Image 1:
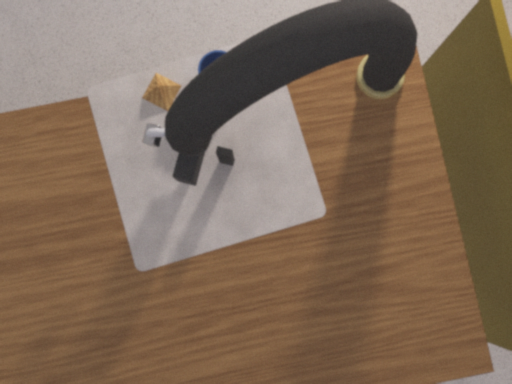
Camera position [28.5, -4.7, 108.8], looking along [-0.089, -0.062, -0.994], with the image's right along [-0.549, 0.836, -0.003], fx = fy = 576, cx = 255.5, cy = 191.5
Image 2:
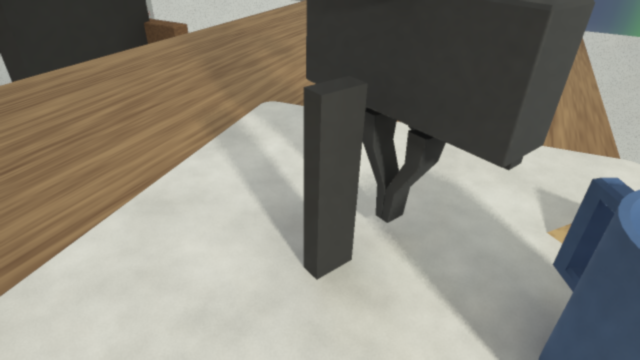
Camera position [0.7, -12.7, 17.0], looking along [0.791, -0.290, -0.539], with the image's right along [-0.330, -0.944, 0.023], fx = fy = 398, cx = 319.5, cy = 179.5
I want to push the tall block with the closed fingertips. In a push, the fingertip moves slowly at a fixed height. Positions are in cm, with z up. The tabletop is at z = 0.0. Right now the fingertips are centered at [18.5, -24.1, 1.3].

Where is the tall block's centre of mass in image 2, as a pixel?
[331, 186]

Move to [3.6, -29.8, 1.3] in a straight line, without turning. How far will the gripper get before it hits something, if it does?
About 4.0 cm
